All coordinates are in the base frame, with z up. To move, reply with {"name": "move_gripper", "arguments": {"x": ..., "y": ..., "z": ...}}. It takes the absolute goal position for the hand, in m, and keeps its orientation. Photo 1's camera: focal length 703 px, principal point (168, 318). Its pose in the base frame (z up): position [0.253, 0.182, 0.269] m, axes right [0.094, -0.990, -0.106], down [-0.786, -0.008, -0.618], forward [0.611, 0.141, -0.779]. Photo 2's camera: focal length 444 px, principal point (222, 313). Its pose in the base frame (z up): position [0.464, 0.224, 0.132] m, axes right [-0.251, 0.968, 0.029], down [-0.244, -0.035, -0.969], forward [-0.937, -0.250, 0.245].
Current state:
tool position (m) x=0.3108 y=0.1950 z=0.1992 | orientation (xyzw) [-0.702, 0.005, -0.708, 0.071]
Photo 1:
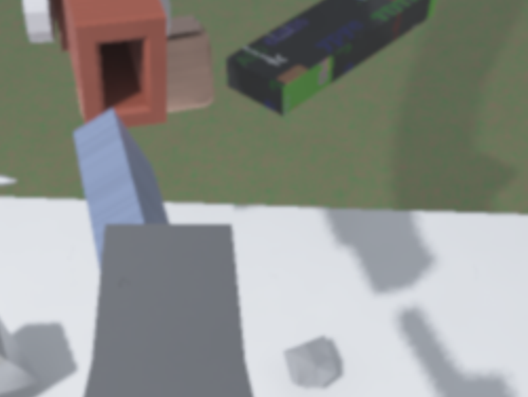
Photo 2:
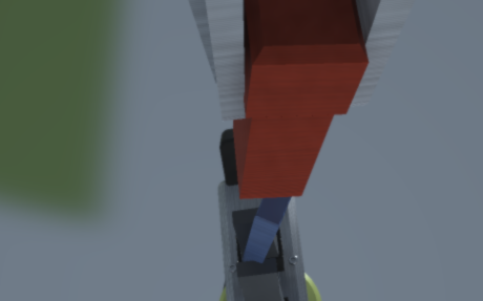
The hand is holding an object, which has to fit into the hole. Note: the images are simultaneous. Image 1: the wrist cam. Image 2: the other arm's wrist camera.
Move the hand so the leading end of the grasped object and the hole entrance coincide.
{"name": "move_gripper", "arguments": {"x": 0.3268, "y": 0.1949, "z": 0.2022}}
